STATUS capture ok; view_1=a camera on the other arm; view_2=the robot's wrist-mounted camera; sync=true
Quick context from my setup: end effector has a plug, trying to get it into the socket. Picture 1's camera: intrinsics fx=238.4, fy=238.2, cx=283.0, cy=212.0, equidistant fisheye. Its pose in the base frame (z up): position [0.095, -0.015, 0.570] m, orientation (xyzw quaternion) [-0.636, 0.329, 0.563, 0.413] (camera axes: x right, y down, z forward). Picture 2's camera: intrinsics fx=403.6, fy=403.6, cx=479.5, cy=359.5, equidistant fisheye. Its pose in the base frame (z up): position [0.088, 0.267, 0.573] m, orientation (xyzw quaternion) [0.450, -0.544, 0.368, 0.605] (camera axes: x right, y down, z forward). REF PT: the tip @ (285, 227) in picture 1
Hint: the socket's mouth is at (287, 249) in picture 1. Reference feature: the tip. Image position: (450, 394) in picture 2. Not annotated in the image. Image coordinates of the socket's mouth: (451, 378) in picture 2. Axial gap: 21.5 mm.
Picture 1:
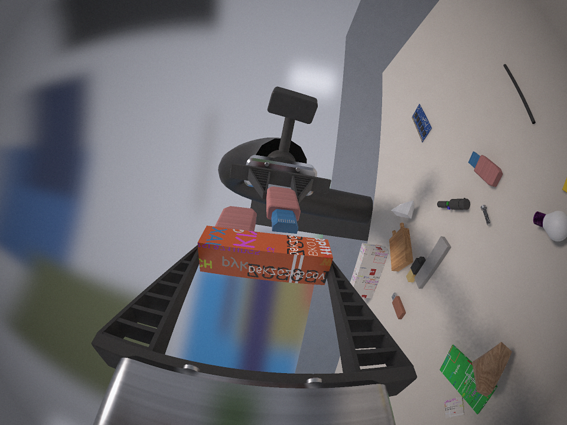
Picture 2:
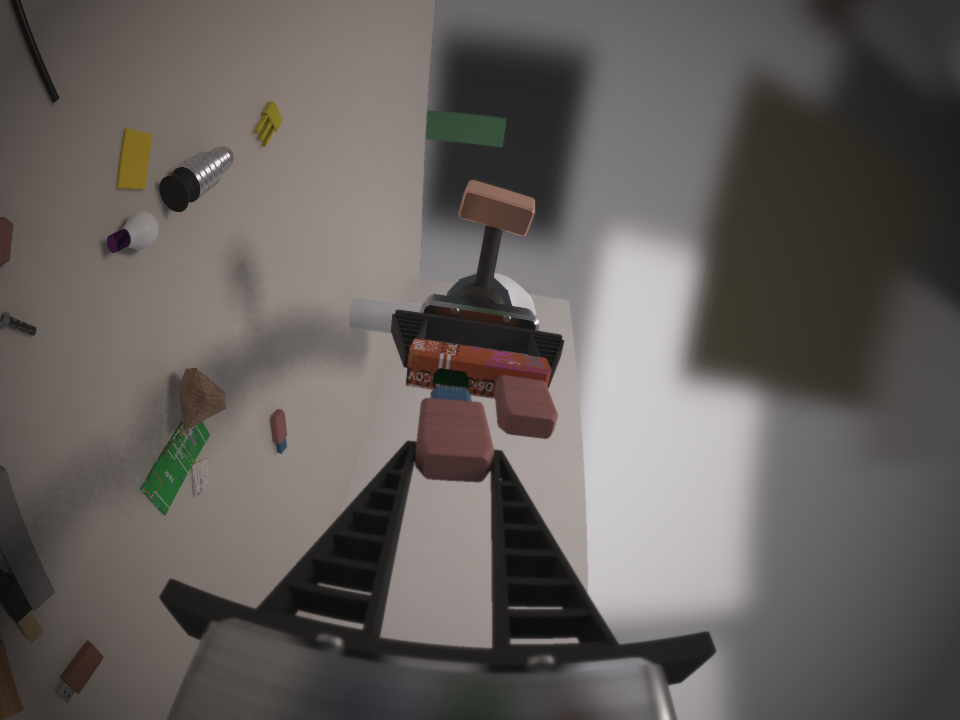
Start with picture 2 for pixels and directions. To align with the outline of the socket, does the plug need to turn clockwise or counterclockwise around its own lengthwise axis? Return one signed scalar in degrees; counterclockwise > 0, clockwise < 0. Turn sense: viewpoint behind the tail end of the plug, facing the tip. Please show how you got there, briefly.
Across its tip, its midline runs from (430, 393) to (470, 396)
Matched to the socket, that would run from (430, 392) to (470, 397)
So it's rolled about 2° counterclockwise
Answer: -2
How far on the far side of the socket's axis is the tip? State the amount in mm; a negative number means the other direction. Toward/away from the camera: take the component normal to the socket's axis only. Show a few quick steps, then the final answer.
Picture 2: tip at (450, 394), socket at (451, 378)
Picture 1: tip at (285, 227), socket at (287, 249)
Let g be the gap along the axis, d the offset away from picture 2's camera, and s the offset to the right in picture 2
s ≈ 1.0 mm
In picture 2 it looks 6.8 mm out along the axis: 0.38 g + 0.93 d - 0.01 s = 6.8
In picture 1 it looks 13.7 mm out along the axis: 0.58 g - 0.81 d + 0.11 s = 13.7
Solving: g = 21.4 mm, d = -1.4 mm
Answer: -1.4
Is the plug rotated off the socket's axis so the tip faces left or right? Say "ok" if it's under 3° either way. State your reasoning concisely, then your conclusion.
Tip at (450, 394)
50 mm back along its center line: (454, 460)
If it were straight, that would be at (440, 463)
The difference has a component of 13.4 px right
At about 3.38 px/mm, that's 13.4 / 3.38 = 4.0 mm
Its tail end leans asin(4.0 / 50) = 5° that way, so its tip points left
Answer: left
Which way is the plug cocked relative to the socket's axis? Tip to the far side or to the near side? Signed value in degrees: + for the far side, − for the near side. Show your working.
Tip at (450, 394)
50 mm back along its center line: (454, 460)
If it were straight, that would be at (440, 463)
The difference has a component of 5.5 px to the near side
At about 2.77 px/mm, that's 5.5 / 2.77 = 2.0 mm
Its tail end leans asin(2.0 / 50) = 2° that way, so its tip points to the far side
Answer: 2
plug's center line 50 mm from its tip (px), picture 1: (280, 194)
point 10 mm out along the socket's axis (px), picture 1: (287, 239)
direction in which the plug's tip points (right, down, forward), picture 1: [0.07, 0.49, -0.87]
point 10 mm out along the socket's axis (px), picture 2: (449, 386)
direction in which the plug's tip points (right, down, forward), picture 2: [-0.09, -0.31, 0.95]
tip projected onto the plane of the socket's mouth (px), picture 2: (453, 375)
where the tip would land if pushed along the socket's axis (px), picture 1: (285, 247)
